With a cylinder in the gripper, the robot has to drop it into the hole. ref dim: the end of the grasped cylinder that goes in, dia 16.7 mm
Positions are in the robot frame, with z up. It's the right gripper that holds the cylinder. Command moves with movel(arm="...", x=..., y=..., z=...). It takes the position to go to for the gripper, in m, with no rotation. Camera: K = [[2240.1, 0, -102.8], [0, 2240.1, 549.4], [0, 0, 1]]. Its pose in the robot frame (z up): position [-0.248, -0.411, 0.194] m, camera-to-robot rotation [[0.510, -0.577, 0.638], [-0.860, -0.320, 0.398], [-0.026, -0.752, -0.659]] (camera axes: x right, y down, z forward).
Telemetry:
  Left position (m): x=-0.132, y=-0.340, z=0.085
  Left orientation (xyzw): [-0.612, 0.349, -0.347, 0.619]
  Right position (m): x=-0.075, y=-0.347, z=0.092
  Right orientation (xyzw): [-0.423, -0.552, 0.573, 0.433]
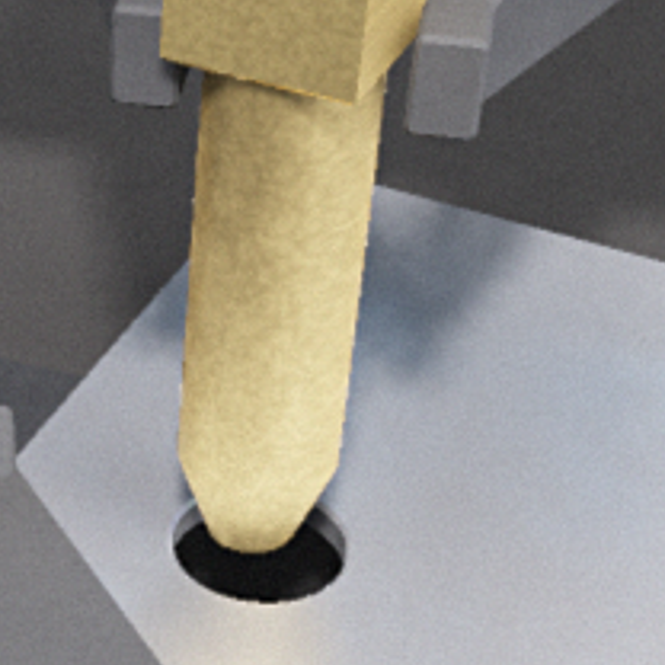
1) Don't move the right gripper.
movel(arm="right", x=-0.075, y=-0.347, z=0.092)
